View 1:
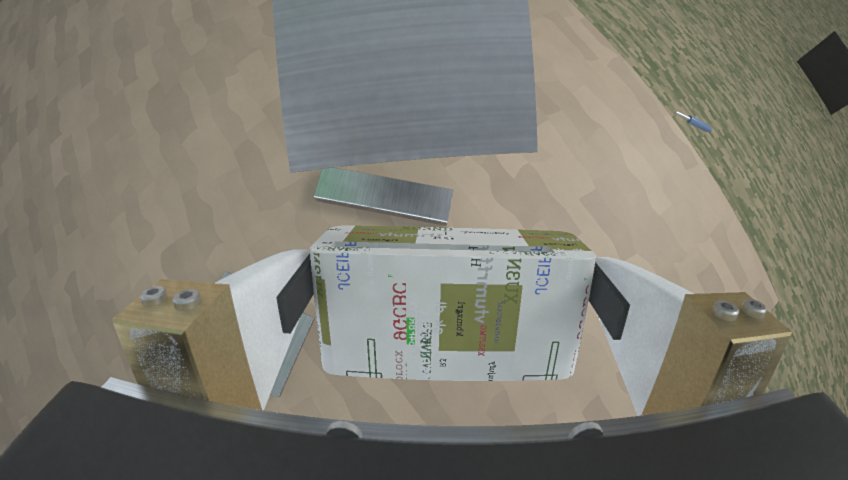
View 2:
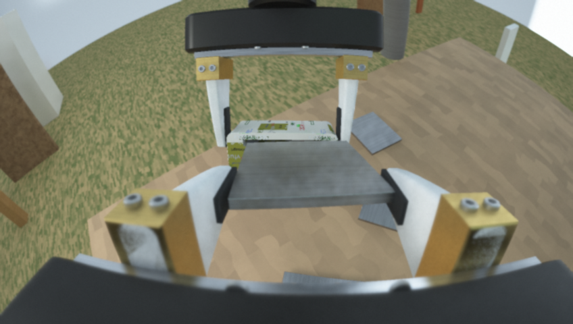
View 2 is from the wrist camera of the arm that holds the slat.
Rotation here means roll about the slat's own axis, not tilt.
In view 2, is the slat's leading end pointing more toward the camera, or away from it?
away
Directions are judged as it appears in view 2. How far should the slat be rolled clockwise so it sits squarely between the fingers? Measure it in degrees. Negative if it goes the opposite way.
1
